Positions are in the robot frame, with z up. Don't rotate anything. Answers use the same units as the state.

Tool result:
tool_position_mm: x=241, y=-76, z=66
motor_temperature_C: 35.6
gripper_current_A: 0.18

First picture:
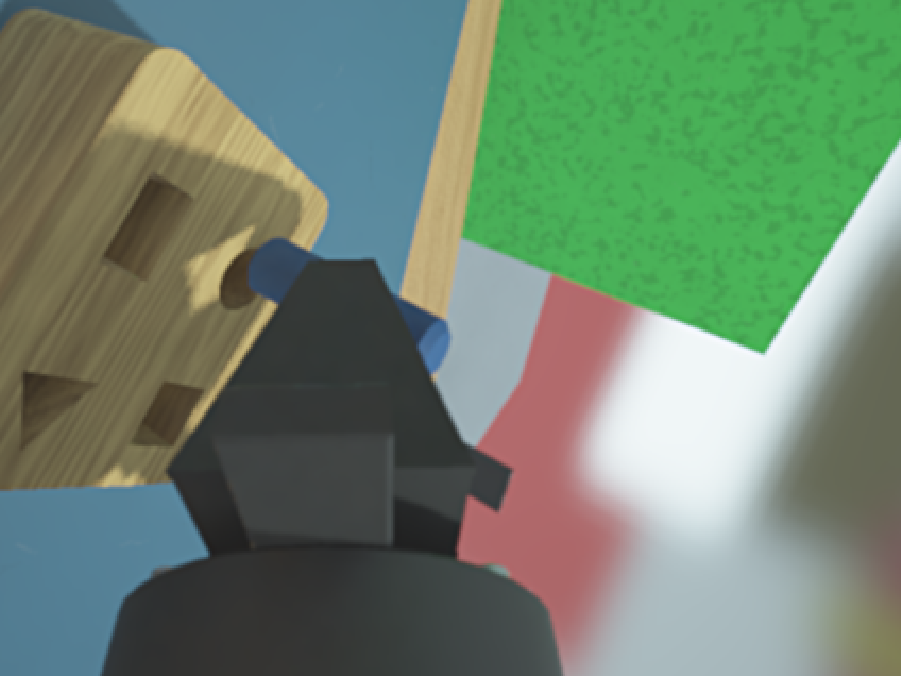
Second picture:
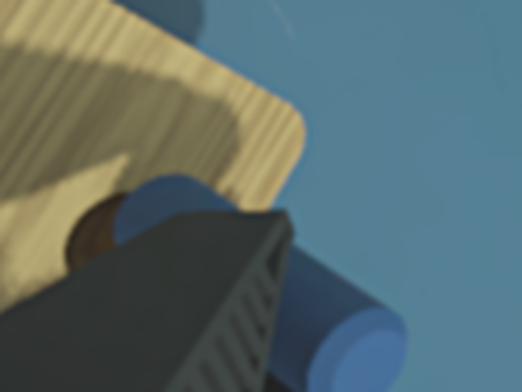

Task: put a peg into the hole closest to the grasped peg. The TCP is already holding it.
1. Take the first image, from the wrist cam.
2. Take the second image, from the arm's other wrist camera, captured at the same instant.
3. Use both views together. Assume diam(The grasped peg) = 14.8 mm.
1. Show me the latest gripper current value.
0.18 A

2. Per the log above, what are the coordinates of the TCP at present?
x=241, y=-76, z=66

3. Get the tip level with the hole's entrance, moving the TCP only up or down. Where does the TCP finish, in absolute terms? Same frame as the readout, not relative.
x=241, y=-76, z=64
